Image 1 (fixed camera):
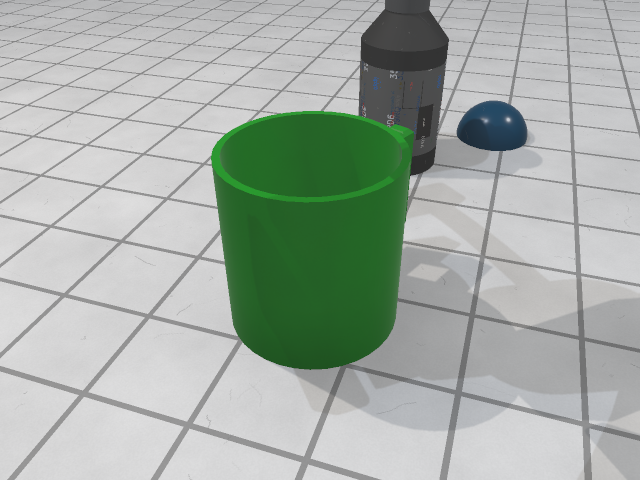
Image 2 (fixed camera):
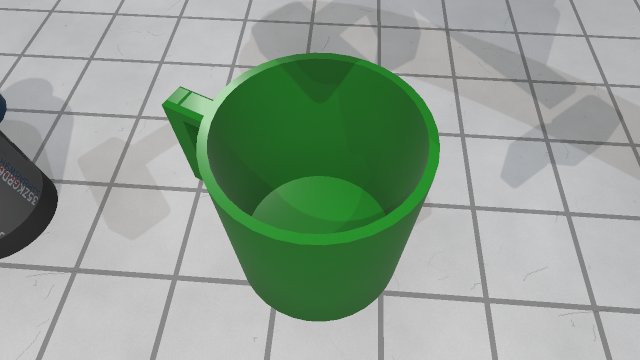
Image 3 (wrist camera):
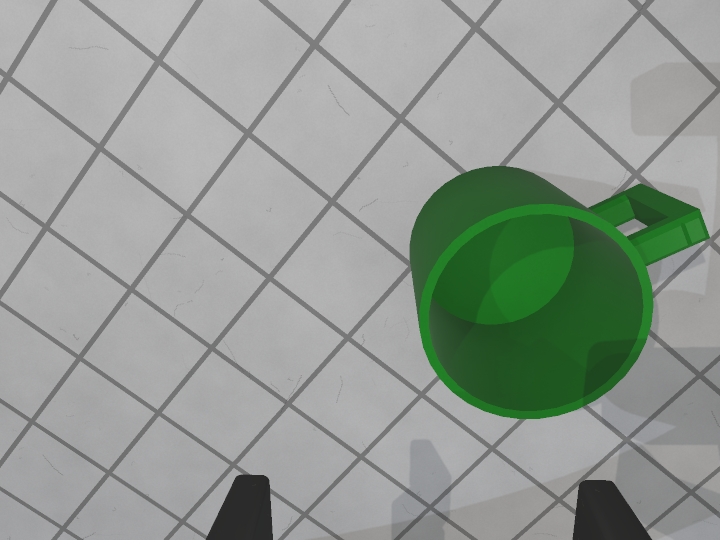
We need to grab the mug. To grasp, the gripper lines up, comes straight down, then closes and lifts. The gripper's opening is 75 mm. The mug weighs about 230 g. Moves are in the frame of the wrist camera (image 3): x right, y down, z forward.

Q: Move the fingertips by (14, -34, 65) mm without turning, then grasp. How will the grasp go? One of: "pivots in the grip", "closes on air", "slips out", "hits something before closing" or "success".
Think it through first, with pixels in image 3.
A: Open fingertips: (338, 346) and (552, 348)
Their height above the table: 95 mm
Way in: clear.
Between the pads: nothing. They close 7 mm short of it.
Answer: closes on air

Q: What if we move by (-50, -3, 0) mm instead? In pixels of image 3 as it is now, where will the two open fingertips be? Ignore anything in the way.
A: (73, 501) and (373, 506)

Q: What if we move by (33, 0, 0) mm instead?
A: (403, 513) and (709, 518)

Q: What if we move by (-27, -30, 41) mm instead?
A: (203, 368) and (441, 370)

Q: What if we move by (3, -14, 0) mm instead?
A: (282, 457) and (586, 462)

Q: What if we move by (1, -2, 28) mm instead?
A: (288, 467) and (544, 471)

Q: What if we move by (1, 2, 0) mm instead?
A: (274, 522) and (577, 527)
